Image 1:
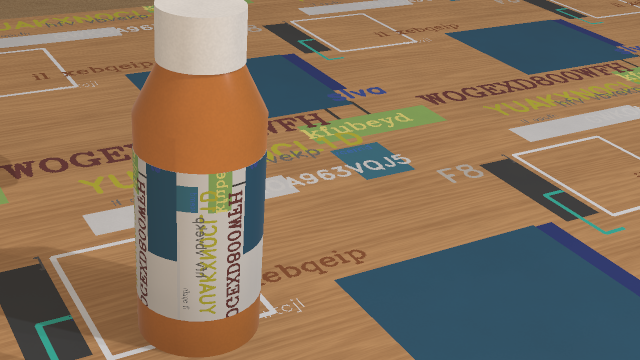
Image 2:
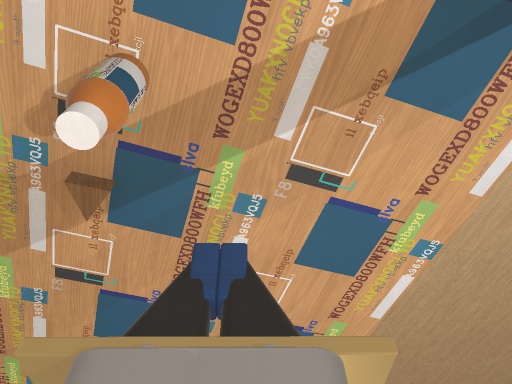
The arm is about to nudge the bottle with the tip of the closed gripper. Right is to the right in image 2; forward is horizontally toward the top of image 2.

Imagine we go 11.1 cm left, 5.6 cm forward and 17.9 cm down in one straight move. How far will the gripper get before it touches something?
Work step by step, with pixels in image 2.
Path of the gripper's tip: (221, 253) to (78, 23)
Height above the table: 23.0 cm to 5.1 cm
Nothing is in the way.
Answer: All the way
